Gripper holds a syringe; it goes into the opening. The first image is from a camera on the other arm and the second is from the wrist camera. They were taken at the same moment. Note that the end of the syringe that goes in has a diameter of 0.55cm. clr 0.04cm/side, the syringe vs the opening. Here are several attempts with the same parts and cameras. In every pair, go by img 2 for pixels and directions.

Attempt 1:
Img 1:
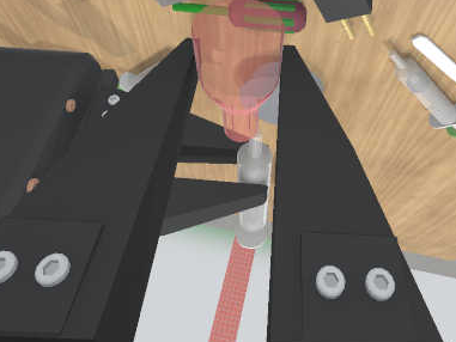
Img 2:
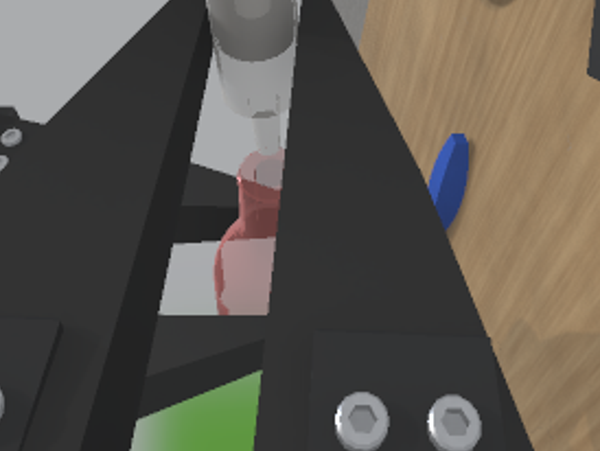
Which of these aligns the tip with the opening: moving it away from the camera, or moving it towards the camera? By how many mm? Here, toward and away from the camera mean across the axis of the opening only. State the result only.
towards, 5 mm
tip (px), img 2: (268, 146)
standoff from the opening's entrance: 1 mm

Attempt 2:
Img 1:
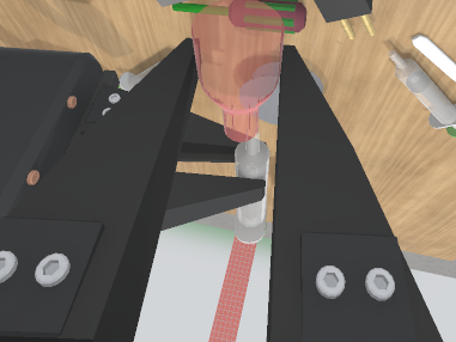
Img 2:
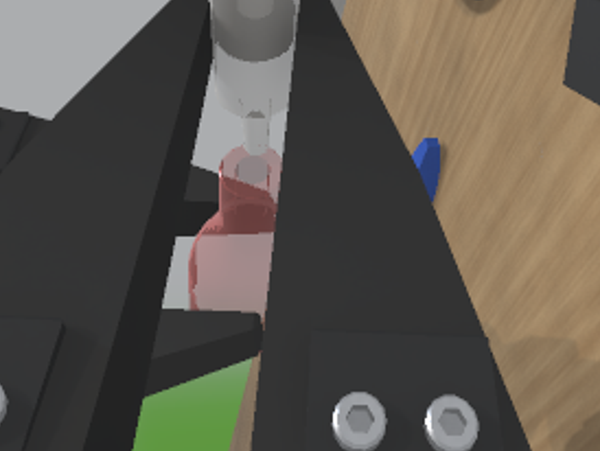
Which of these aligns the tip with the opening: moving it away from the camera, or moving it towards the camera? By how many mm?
towards, 4 mm
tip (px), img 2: (256, 146)
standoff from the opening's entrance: 1 mm

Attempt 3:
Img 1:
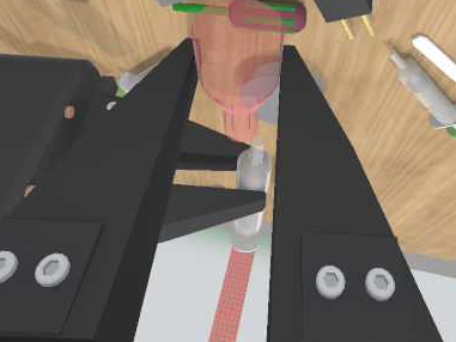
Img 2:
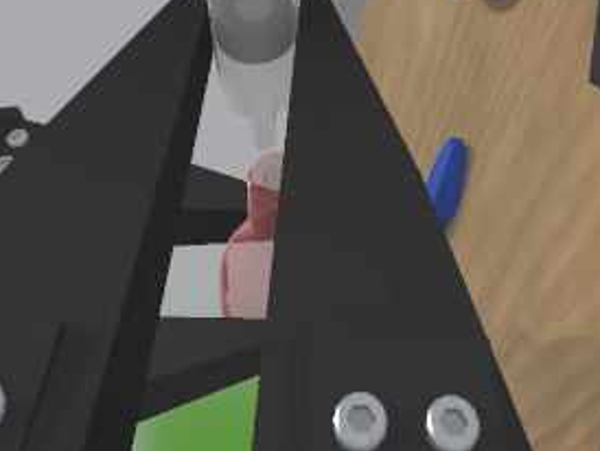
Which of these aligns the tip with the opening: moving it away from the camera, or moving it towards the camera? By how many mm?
towards, 7 mm
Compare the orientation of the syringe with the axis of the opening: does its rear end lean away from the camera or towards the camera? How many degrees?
towards, 3°
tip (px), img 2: (263, 141)
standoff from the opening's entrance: 2 mm

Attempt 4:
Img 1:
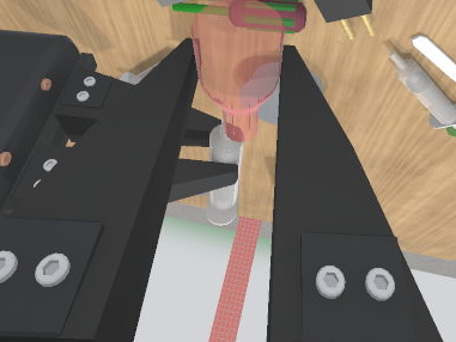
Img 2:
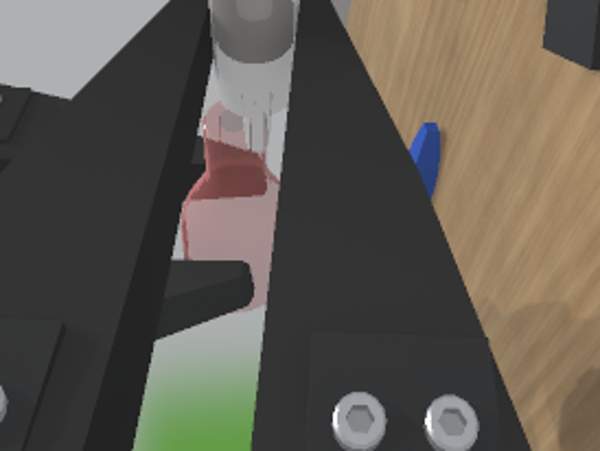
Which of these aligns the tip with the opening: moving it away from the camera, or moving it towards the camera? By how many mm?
away, 6 mm
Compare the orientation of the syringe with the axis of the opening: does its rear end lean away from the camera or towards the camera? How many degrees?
towards, 4°
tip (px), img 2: (257, 141)
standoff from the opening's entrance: 0 mm
